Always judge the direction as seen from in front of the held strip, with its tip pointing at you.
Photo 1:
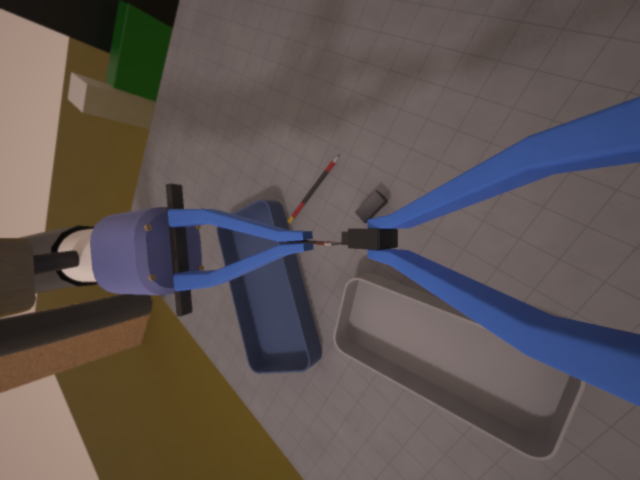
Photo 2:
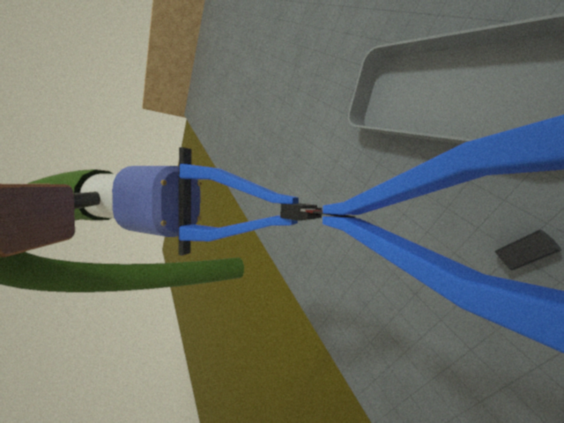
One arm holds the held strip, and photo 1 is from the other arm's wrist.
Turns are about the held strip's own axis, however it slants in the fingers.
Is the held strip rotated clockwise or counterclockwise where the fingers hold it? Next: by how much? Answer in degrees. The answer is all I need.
0.4° clockwise

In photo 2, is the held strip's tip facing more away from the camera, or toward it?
Away
